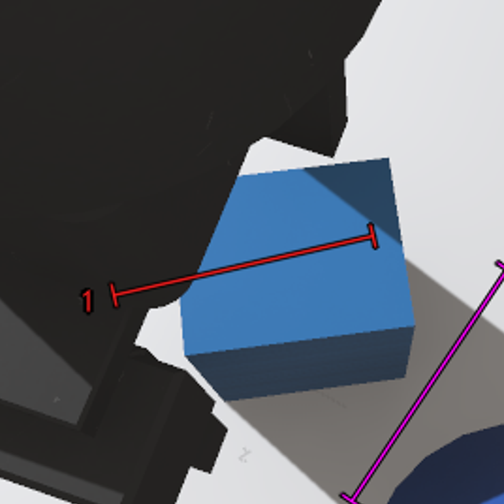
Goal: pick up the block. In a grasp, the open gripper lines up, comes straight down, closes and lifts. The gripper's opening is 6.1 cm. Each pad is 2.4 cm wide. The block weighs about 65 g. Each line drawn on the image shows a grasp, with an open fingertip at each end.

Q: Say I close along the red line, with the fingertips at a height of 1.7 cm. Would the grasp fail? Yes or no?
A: Yes
